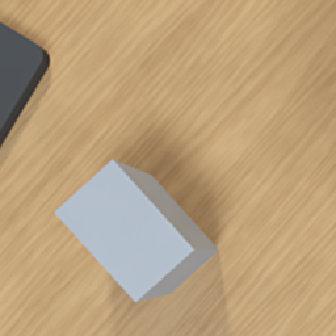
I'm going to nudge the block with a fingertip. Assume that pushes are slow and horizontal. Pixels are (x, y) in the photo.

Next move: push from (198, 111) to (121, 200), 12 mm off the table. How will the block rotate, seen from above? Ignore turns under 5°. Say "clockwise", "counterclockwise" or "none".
counterclockwise
